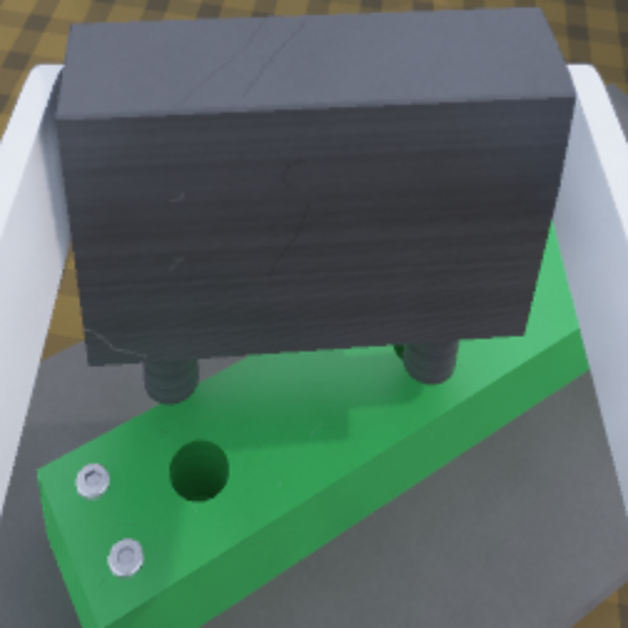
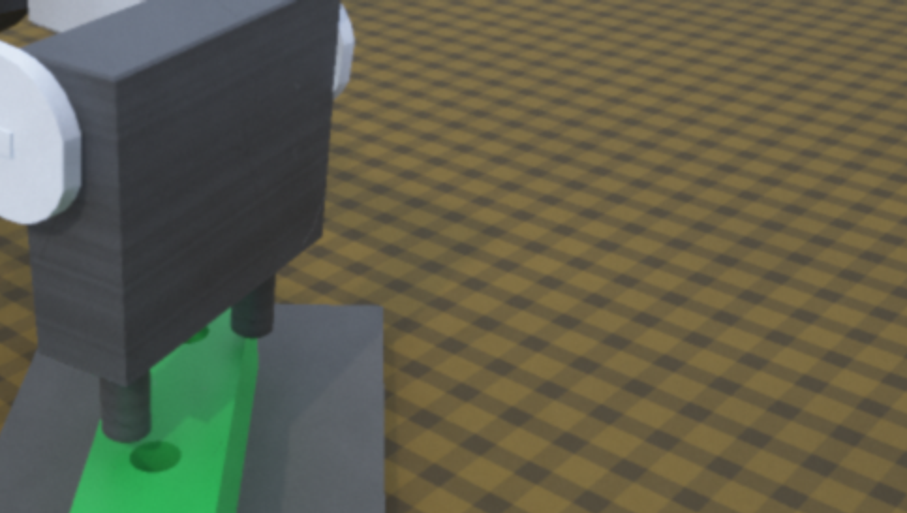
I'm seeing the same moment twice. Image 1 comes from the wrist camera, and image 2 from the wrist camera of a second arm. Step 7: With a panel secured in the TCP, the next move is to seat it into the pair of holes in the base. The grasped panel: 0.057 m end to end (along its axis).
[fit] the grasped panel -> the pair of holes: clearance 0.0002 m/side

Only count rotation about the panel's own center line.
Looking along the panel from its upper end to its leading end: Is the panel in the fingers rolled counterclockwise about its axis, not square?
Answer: yes
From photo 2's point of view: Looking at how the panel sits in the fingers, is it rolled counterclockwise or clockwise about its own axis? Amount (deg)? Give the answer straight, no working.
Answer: 5.8 degrees counterclockwise
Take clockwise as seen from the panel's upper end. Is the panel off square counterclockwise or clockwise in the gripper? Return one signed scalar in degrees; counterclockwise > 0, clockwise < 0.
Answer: 5.8
